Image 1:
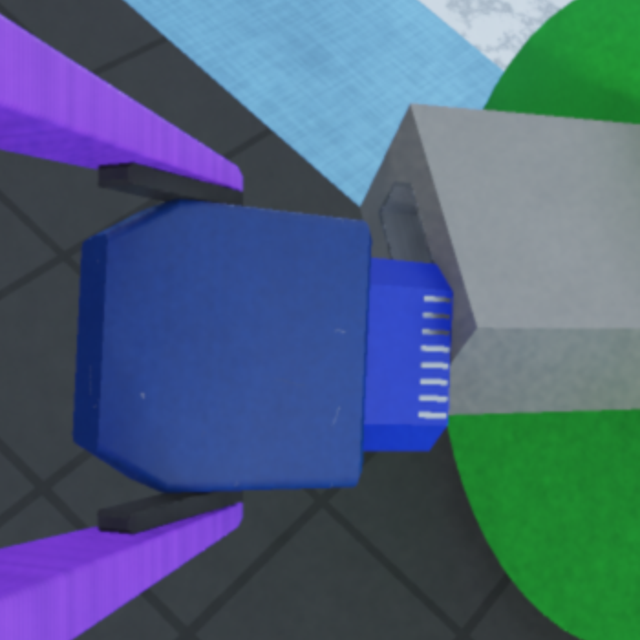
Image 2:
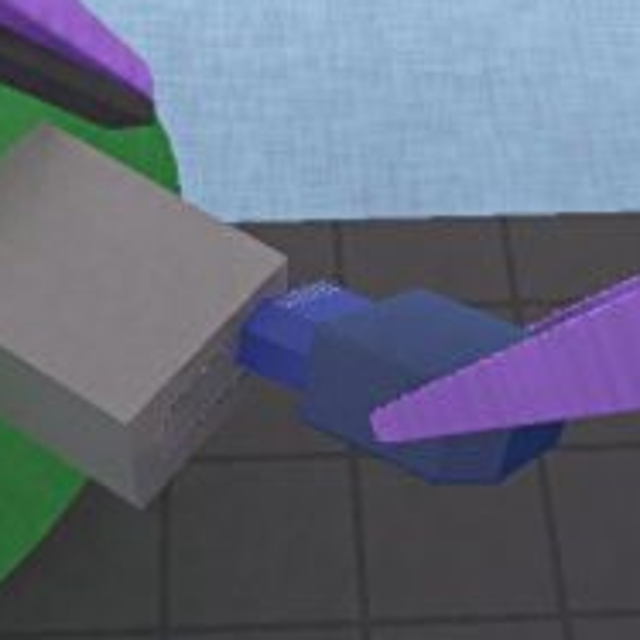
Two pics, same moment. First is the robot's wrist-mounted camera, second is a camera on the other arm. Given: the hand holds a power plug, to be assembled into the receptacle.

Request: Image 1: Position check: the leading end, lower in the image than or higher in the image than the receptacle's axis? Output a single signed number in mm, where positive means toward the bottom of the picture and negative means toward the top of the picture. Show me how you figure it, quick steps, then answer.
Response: Leading end at (430,357), receptacle at (410,259)
Gap along the axis ≈ 1.0 mm
Pushed straight in, it lands at (438,357)
Its miss has a component of 97.4 px toward the bottom of the picture
Scale that way ≈ 8.51 px/mm
Offset = 97.4 / 8.51 = 11.4 mm
So: 11.4

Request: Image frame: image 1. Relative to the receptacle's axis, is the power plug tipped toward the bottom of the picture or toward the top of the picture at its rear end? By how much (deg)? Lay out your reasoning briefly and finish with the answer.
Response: Leading end at (430,357)
30 mm back along its center line: (176,345)
If it were straight, that would be at (165,359)
The difference has a component of 15.3 px toward the top of the picture
At about 9.93 px/mm, that's 15.3 / 9.93 = 1.5 mm
Its rear end leans asin(1.5 / 30) = 3° that way, so its leading end points toward the bottom of the picture
So: 3 degrees up

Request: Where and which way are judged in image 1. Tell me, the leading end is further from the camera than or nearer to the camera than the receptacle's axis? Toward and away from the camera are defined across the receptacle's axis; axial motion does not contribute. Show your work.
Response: Image 1: leading end at (430,357), receptacle at (410,259)
Image 2: leading end at (284,318), receptacle at (213,384)
Let g be the gap along the axis, d the offset away from image 1's camera, and s the offset downward in image 1
s ≈ 11.4 mm
In image 1 it looks -2.7 mm out along the axis: 0.91 g + 0.41 d - 0.02 s = -2.7
In image 2 it looks -12.5 mm across the axis (down is positive): 0.89 d - 0.46 s = -12.5
Solving: g = 1.0 mm, d = -8.2 mm
So: nearer

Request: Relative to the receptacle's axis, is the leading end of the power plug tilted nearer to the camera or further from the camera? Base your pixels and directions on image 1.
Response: further

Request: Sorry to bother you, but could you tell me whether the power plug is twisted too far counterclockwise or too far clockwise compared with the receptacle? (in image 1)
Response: Clockwise
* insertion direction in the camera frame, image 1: [0.93, 0.00, 0.36]
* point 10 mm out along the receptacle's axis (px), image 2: (275,422)
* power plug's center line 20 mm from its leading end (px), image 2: (410,372)
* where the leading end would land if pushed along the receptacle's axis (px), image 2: (278,314)

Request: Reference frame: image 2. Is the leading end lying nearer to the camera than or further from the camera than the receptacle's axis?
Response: further
